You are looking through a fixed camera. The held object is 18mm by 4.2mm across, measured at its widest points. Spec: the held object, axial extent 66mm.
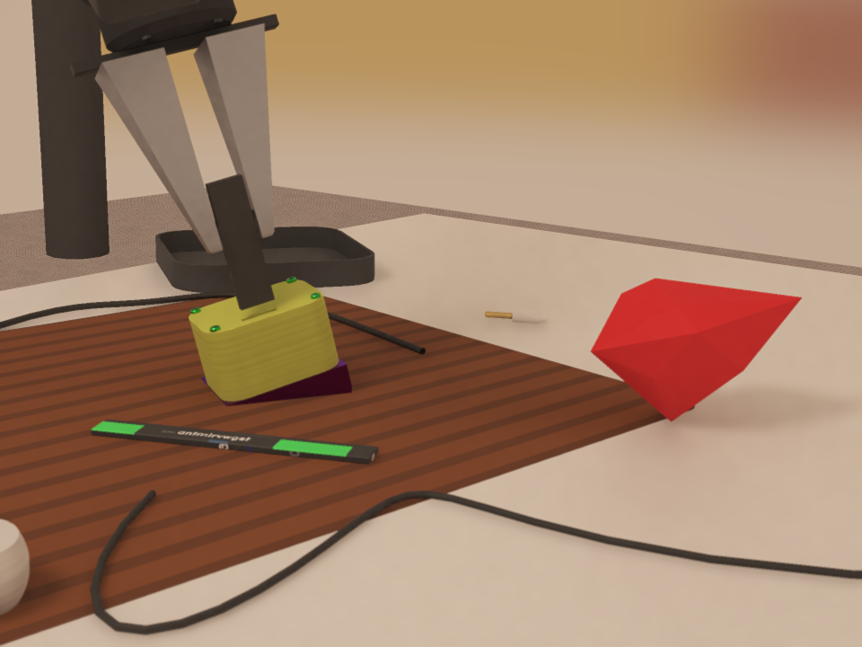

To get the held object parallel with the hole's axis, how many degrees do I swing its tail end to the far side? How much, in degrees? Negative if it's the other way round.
1
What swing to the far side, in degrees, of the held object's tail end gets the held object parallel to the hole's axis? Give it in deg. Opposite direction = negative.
1
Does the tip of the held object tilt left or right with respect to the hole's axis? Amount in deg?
1° right
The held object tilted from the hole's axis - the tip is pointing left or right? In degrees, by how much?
1° right
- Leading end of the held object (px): (257, 304)
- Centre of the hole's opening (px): (259, 314)
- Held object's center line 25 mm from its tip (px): (244, 257)
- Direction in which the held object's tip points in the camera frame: [0.20, 0.92, 0.34]
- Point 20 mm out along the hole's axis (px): (249, 276)
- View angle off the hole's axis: 73°
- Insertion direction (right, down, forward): [0.19, 0.92, 0.33]
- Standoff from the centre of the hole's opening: 4.8 mm
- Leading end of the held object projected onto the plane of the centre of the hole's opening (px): (259, 313)
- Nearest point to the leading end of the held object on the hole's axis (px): (256, 305)
